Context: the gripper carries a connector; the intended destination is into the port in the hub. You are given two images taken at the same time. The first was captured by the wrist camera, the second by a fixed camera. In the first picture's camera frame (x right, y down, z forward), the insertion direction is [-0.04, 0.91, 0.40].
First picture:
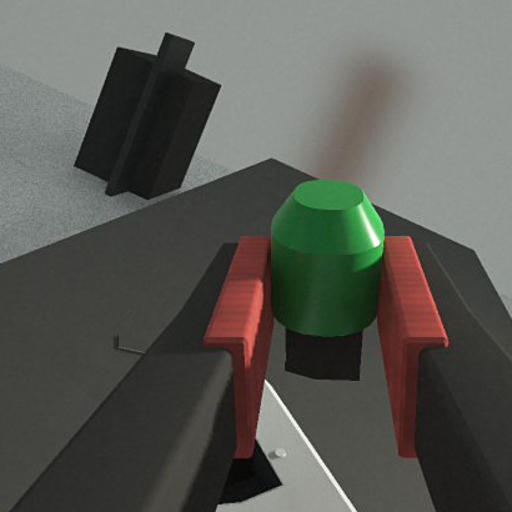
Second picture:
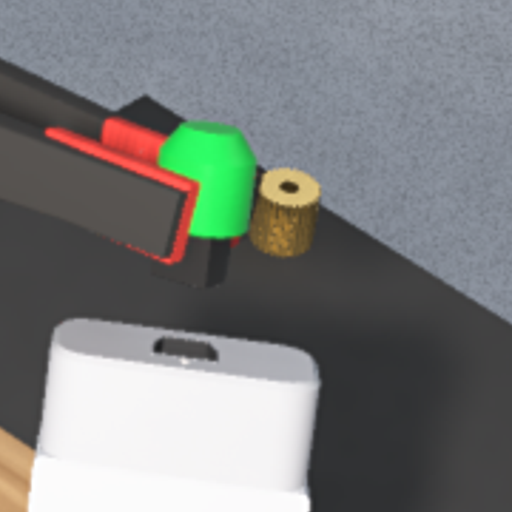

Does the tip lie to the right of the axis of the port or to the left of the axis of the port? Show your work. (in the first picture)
Tip at [322, 356], port at [234, 472]
Gap along the axis ≈ 21.9 mm
Pushed straight in, it lands at [318, 443]
Its miss has a component of 84.1 px to the right
Scale that way ≈ 5.03 px/mm
Offset = 84.1 / 5.03 = 16.7 mm
Answer: right
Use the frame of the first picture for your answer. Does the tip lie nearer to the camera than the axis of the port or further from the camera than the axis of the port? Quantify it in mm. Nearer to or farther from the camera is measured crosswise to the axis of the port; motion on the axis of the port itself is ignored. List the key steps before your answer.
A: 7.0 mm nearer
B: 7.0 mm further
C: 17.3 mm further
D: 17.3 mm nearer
The first picture: tip at [322, 356], port at [234, 472]
The second picture: tip at [192, 277], port at [185, 348]
Let g be the gap along the axis, d the offset away from the first picture's camera, and s the offset to the right in the first picture
s ≈ 16.7 mm
In the first picture it looks 18.6 mm out along the axis: 0.67 g + 0.73 d - 0.07 s = 18.6
In the second picture it looks 15.7 mm out along the axis: 0.96 g - 0.12 d - 0.27 s = 15.7
Solving: g = 21.9 mm, d = 7.0 mm
Answer: B
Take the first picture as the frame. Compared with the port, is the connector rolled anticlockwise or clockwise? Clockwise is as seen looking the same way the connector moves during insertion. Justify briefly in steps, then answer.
Across its tip, its midline runs from [286, 355] to [357, 357]
Matched to the port, that would run from [290, 367] to [352, 346]
So it's rolled about 29° clockwise
Answer: clockwise
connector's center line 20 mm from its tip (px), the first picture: [325, 265]
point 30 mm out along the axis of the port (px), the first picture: [230, 345]
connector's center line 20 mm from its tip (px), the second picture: [203, 189]
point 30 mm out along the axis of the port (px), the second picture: [201, 222]
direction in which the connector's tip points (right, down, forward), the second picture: [-0.08, 0.97, 0.21]
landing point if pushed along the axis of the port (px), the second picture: [180, 371]
